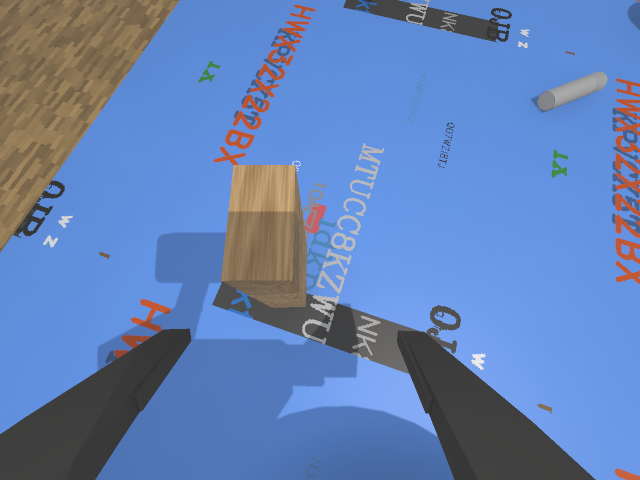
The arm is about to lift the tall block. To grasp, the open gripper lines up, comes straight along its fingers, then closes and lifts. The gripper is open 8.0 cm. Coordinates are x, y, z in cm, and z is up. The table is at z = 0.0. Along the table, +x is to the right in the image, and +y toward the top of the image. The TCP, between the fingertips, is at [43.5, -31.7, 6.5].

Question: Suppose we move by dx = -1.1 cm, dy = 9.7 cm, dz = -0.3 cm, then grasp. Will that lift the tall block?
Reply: No.

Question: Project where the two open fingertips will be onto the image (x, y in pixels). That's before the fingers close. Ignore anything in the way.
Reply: [199, 131] and [357, 132]
